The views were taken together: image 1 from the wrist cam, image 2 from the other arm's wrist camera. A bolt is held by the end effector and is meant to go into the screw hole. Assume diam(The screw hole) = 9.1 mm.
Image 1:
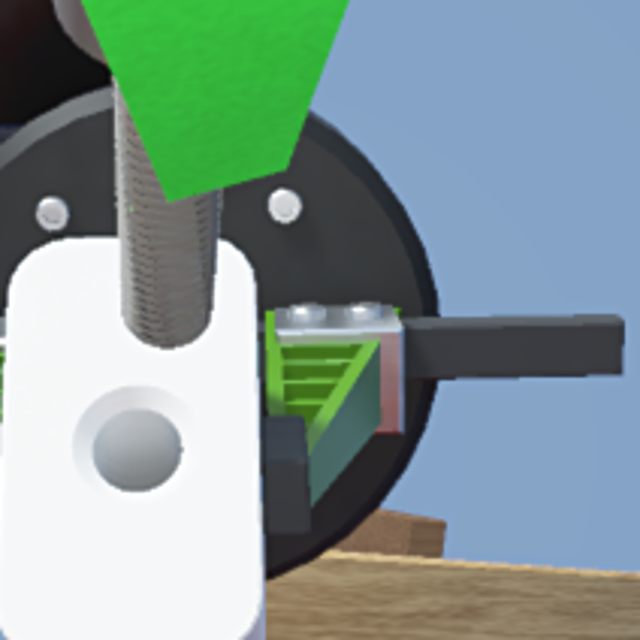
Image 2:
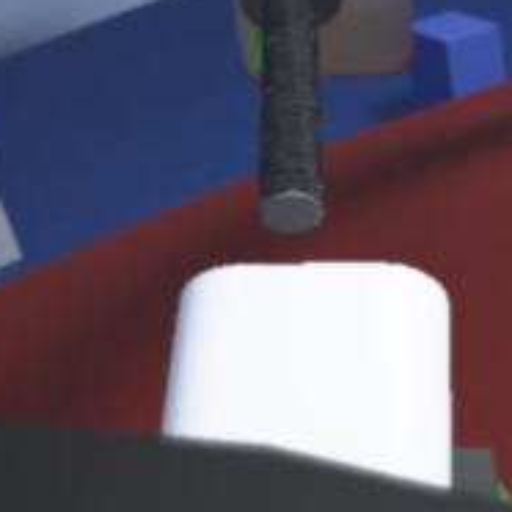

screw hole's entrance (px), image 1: [135, 443]
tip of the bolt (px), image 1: [167, 311]
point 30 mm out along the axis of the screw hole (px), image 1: [101, 299]
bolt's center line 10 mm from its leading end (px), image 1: [168, 246]
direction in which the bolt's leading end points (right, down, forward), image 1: [-0.05, 0.44, 0.90]
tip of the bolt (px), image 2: [291, 215]
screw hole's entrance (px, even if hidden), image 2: [321, 391]
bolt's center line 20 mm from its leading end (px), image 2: [290, 93]
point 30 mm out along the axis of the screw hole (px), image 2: [335, 183]
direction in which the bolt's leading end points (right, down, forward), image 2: [0.08, 0.91, -0.40]
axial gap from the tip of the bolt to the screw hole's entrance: 23.0 mm
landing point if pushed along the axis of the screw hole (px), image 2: [276, 381]
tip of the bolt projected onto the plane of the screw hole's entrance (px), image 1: [184, 420]

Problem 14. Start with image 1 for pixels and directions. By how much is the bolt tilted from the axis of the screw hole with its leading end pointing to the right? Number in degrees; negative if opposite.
-5

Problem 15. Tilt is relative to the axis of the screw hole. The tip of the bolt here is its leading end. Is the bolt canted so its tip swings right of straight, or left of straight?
Left

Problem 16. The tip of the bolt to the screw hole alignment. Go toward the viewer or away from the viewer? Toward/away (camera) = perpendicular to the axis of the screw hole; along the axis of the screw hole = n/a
toward

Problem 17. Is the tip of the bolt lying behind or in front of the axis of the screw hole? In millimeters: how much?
1.4 mm behind

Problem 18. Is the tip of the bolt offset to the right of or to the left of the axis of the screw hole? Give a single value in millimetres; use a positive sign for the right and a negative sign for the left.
5.1

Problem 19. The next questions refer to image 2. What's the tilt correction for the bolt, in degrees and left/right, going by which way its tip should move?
5° left

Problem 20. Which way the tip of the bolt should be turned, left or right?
It should be turned to the left.
